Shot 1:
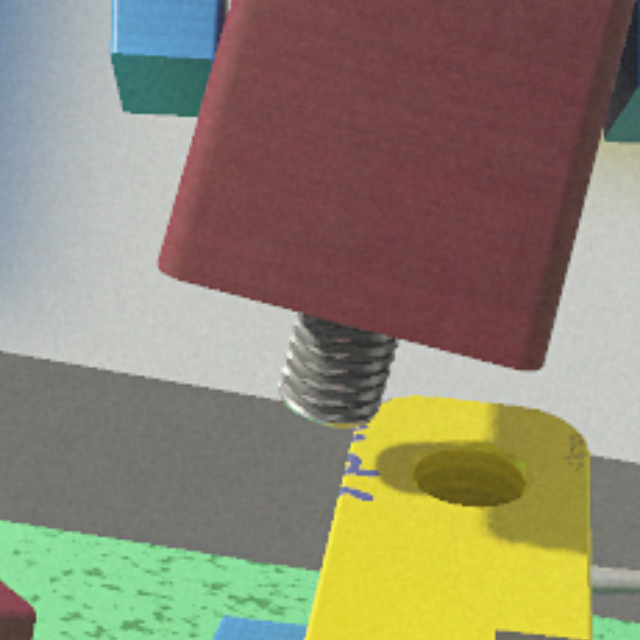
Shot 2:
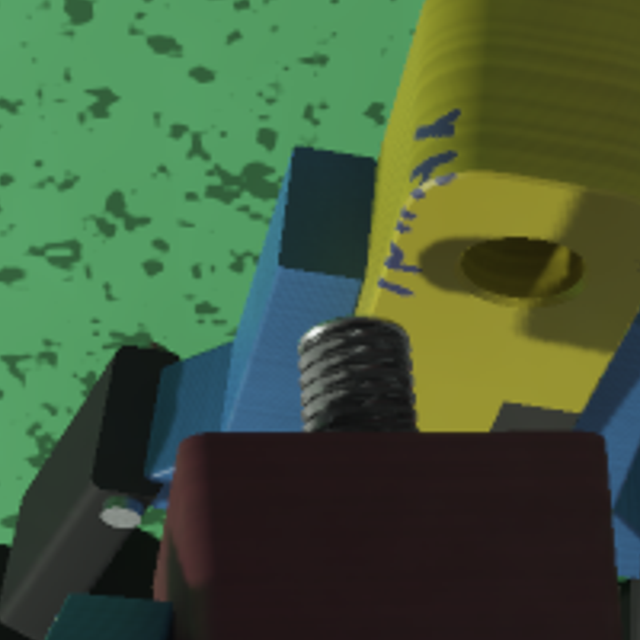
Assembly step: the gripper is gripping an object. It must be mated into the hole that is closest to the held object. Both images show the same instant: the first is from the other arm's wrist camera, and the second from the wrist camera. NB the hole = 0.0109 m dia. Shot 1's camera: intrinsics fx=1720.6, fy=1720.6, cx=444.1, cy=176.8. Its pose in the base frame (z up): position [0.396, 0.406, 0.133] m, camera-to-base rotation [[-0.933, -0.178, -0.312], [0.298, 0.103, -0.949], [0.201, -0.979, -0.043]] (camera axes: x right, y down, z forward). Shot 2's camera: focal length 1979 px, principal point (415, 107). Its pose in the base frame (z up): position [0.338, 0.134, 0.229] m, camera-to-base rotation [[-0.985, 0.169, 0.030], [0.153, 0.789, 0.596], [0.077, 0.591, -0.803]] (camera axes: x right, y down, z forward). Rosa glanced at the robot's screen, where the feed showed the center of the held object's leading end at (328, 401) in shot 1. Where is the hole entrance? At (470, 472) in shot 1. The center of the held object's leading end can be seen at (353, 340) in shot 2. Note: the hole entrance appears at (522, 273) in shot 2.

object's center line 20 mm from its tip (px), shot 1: (379, 211)
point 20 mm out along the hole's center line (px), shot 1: (490, 286)
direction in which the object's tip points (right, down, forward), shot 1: [-0.25, 0.90, 0.36]
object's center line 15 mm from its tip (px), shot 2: (366, 501)
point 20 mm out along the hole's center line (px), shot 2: (510, 481)
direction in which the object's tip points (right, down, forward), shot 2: [-0.09, -0.82, 0.56]
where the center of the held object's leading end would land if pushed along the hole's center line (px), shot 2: (362, 264)
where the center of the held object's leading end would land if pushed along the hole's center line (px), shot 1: (323, 471)

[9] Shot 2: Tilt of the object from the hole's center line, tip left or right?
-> left

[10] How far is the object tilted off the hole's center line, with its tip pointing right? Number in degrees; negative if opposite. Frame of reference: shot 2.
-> -9
